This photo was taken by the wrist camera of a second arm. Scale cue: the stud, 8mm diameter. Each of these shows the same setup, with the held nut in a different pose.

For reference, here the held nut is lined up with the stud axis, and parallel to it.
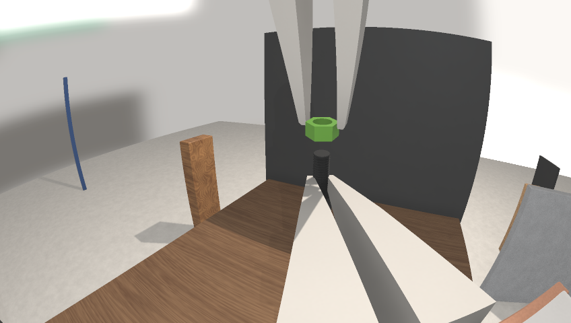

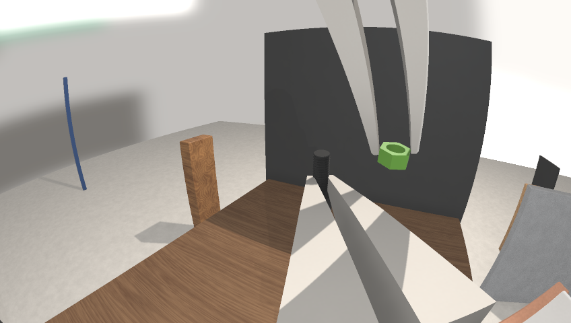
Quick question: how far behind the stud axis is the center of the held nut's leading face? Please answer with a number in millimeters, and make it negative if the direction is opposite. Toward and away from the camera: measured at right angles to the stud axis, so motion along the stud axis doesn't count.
-2.2
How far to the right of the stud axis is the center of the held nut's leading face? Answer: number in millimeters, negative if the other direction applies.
+32.4
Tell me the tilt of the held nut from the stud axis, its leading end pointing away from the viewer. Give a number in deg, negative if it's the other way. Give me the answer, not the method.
0
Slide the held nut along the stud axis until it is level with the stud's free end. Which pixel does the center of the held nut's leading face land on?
(392, 163)

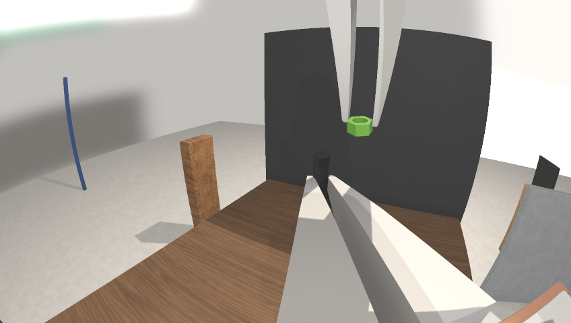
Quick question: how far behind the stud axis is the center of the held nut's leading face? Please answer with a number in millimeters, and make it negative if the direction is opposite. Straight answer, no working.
+29.2
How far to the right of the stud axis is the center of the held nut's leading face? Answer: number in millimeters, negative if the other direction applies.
+18.6
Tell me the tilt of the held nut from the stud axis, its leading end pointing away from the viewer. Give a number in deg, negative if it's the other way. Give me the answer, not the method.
+3
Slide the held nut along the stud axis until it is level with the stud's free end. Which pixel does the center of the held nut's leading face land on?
(359, 132)

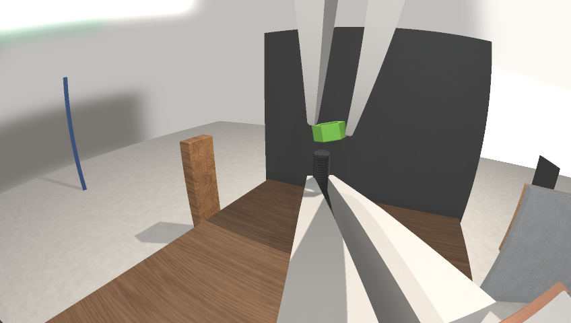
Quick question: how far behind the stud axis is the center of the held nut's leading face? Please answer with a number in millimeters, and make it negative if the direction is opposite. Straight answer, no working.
-1.2
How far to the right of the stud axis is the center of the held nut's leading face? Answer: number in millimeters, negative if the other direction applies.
+3.9
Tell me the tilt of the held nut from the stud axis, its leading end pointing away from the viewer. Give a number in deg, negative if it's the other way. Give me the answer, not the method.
-14
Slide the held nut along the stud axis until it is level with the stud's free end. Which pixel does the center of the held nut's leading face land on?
(330, 154)

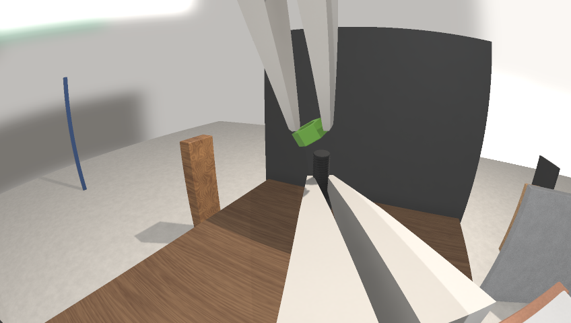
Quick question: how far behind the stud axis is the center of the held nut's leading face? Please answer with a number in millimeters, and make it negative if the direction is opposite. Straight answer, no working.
0.0
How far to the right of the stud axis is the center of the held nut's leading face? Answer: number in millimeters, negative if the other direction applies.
-3.7
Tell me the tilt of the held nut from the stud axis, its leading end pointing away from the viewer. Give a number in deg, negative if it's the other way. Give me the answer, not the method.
-10
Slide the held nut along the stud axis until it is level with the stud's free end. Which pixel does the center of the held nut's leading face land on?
(313, 152)
